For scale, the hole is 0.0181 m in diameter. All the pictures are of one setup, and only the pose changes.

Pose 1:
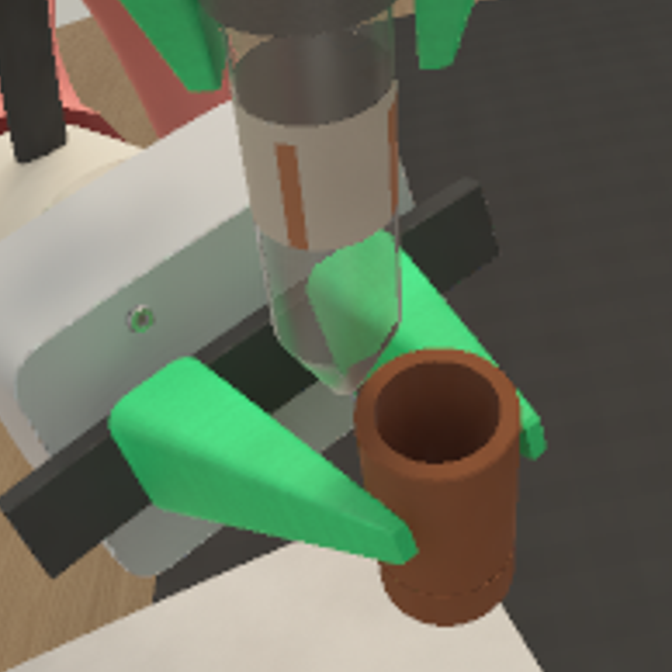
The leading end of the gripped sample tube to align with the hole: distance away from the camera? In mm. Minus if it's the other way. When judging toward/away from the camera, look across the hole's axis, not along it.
-6.8
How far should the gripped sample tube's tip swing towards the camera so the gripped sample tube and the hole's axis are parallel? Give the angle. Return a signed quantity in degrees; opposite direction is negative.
1

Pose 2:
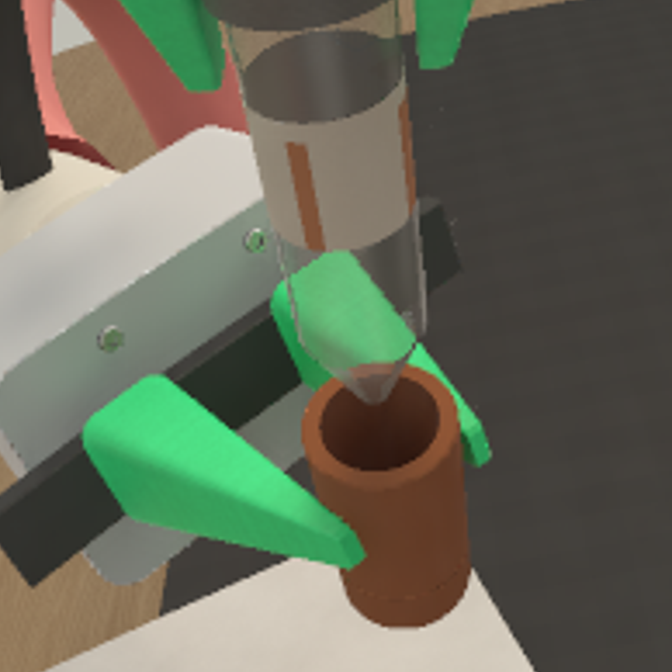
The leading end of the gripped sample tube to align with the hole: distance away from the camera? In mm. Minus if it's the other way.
0.0
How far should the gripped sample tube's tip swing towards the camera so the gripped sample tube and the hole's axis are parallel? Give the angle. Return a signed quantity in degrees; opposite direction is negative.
0

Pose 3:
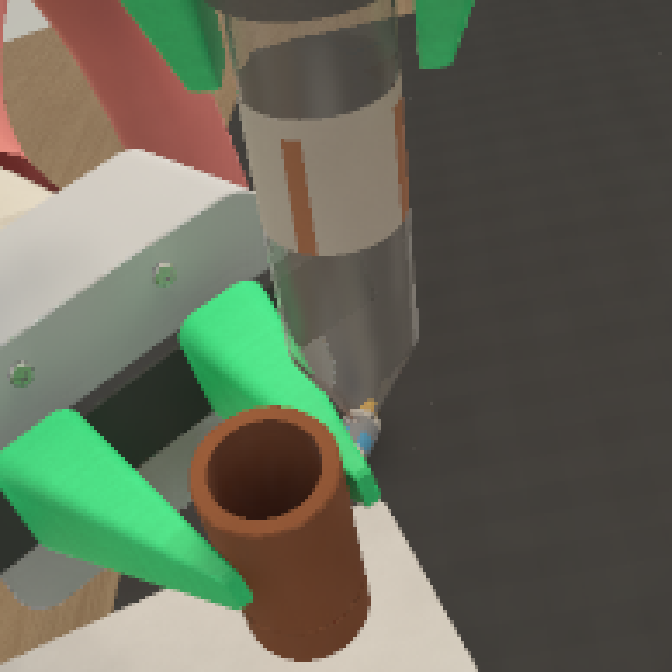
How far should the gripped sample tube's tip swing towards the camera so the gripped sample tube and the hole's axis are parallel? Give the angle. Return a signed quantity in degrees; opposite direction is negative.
-4

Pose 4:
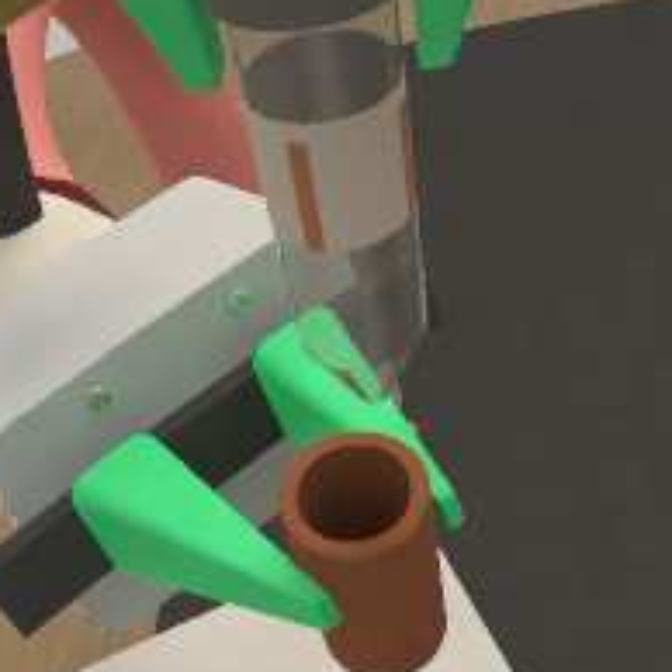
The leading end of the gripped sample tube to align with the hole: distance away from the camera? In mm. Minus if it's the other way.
-4.2
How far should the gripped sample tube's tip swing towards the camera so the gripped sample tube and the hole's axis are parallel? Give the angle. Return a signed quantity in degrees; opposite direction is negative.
0

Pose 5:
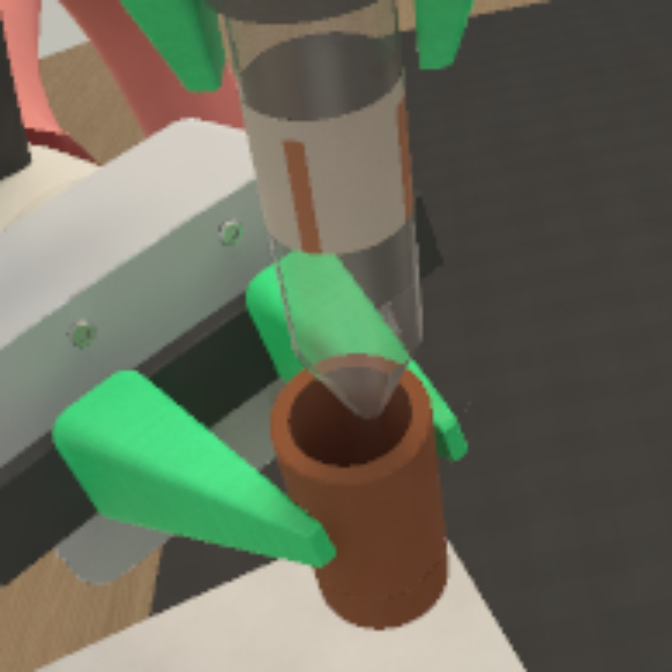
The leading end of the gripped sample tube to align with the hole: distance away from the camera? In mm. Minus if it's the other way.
1.1
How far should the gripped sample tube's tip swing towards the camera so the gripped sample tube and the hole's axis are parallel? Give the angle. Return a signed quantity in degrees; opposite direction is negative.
-3

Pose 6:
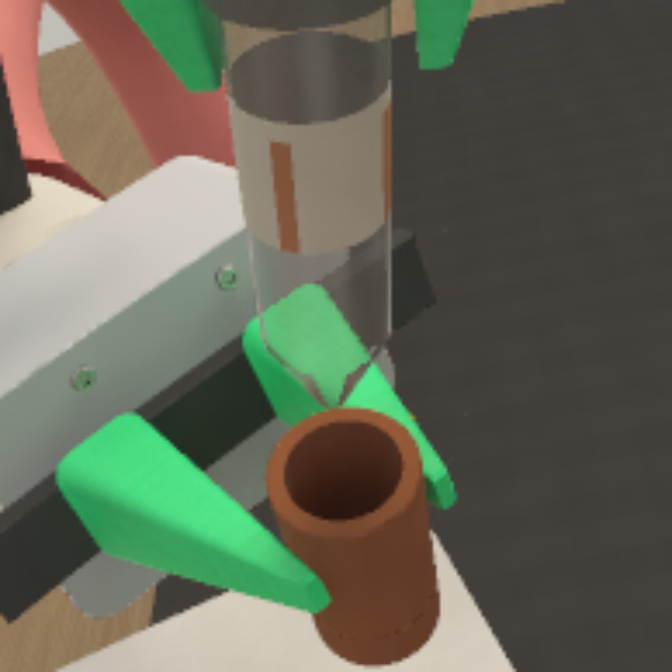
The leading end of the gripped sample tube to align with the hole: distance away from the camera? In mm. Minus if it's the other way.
-4.7
